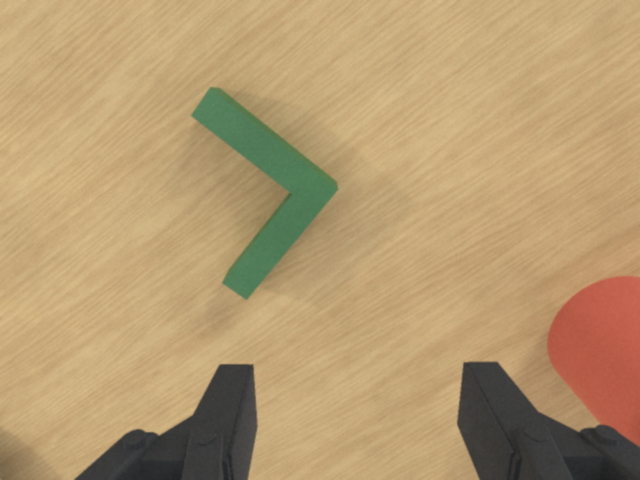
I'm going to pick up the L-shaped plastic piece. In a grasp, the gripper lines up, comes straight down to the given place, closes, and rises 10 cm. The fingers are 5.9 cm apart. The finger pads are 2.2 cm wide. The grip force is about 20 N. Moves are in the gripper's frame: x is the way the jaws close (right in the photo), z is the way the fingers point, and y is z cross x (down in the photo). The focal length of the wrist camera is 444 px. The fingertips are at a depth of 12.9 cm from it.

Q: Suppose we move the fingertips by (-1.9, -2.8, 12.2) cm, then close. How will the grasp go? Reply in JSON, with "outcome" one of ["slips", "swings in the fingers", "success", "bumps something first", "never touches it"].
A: {"outcome": "success"}

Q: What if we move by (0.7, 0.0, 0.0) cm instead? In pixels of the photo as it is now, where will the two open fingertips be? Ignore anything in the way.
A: (279, 395) and (483, 393)

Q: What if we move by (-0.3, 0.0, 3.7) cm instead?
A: (261, 330) and (422, 329)

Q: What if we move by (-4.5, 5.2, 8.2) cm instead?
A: (193, 377) and (311, 375)

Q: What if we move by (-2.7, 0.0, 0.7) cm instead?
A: (169, 382) and (364, 380)

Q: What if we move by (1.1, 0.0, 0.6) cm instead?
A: (295, 381) and (490, 379)

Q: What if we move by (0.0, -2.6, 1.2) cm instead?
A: (257, 297) and (457, 294)

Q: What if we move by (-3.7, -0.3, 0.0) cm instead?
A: (126, 389) and (331, 387)
